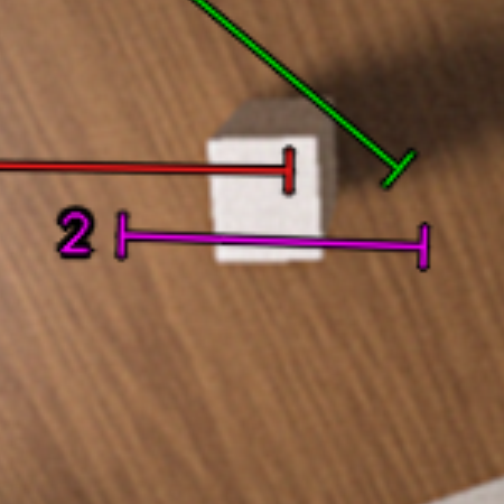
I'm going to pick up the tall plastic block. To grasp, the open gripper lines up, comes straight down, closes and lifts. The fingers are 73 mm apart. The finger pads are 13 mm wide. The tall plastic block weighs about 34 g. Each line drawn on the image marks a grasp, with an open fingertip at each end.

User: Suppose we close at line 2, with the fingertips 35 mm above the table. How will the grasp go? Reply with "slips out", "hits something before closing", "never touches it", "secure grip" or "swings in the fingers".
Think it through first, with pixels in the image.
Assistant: Open fingertips: [122, 235] and [423, 246]
Way in: clear.
The fingers overlap it by 28 mm from their tips.
Width at the pads: 22 mm
Once gripped, the pads press on it head-on.
Weight: about 34 g
Center of mass: [279, 172], 12 mm horizontally from the middle of where it's gripped
The pads can hold that.
Answer: secure grip
